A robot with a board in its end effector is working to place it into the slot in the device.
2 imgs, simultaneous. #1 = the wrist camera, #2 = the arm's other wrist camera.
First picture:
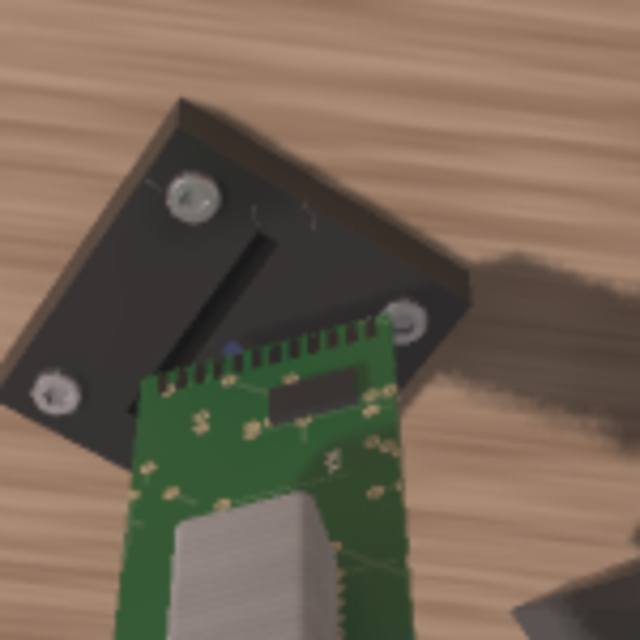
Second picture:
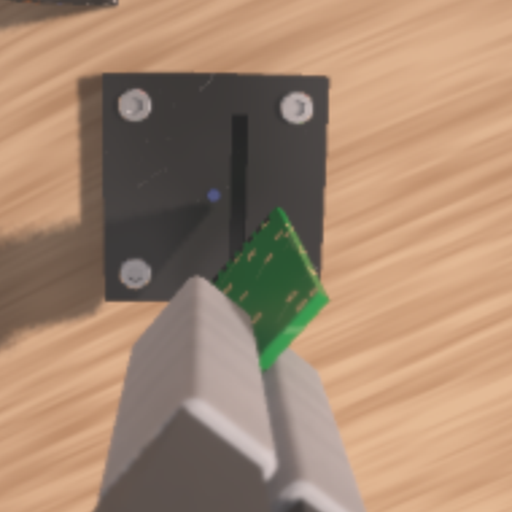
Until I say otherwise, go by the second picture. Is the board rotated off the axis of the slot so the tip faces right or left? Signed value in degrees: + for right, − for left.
0
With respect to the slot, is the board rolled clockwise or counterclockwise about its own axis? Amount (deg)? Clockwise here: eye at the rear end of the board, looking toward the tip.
39° clockwise
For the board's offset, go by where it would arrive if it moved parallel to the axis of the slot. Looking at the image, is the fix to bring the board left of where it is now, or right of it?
The fix is to bring it right.
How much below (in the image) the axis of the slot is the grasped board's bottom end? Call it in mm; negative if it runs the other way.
9.8
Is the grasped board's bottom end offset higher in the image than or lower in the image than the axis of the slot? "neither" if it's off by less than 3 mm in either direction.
lower
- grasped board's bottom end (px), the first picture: [266, 351]
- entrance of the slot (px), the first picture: [200, 330]
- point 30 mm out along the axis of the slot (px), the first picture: [189, 488]
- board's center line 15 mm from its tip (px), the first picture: [264, 434]
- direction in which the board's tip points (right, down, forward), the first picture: [0.00, -0.62, 0.78]
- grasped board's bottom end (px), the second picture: [224, 272]
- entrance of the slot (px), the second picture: [238, 195]
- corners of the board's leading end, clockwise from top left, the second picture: [276, 205], [284, 212], [175, 337], [167, 331]
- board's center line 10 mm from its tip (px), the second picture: [226, 288]
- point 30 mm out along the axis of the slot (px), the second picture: [247, 228]
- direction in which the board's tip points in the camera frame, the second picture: [-0.01, -0.39, 0.92]
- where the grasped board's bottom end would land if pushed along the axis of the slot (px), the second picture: [222, 250]
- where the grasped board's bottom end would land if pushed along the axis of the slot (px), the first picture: [268, 275]
